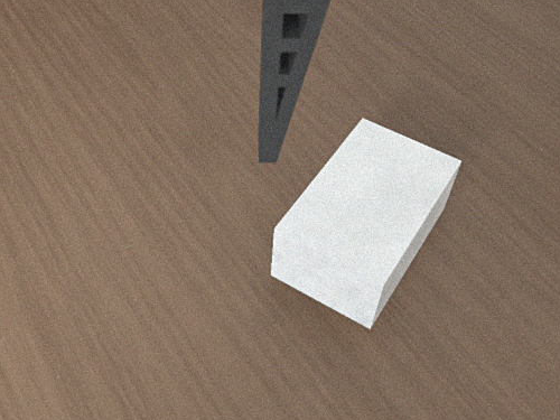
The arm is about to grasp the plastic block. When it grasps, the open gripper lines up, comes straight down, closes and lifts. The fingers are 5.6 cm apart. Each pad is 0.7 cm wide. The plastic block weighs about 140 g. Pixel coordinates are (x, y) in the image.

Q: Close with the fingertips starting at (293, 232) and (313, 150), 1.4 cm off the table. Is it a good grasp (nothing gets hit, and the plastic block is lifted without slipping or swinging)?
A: No
